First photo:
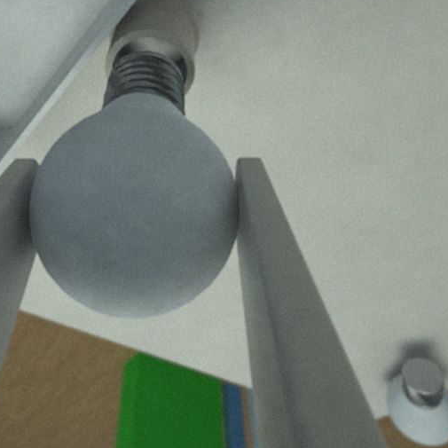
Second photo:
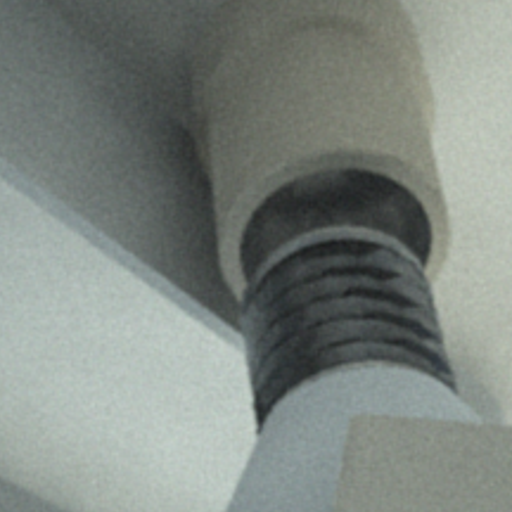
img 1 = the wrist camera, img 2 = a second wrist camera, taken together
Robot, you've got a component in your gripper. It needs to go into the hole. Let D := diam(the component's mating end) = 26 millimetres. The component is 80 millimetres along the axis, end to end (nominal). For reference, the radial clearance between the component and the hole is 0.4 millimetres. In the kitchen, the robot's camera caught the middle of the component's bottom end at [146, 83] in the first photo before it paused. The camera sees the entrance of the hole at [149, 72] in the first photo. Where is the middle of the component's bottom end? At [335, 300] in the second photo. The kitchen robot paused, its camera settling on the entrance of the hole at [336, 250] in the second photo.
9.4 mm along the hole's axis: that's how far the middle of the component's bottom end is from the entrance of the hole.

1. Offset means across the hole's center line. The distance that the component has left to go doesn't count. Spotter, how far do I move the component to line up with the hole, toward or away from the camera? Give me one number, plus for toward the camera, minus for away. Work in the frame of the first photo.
-1 mm

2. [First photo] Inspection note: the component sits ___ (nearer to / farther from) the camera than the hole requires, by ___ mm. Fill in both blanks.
Nearer to, 1 mm

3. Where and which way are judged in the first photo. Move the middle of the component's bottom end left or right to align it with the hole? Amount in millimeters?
Right, 1 mm

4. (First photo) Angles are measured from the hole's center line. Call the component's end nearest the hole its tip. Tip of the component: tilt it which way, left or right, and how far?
2° to the right

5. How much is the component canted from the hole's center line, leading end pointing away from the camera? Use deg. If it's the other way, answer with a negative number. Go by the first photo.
-1
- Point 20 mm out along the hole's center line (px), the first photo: [145, 103]
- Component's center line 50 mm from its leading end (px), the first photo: [136, 189]
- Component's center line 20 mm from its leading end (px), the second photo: [356, 409]
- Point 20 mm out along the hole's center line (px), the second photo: [353, 355]
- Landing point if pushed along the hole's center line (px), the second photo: [327, 253]
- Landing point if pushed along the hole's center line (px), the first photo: [148, 69]

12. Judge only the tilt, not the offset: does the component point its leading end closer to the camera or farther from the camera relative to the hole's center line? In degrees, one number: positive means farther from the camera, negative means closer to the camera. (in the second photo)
1
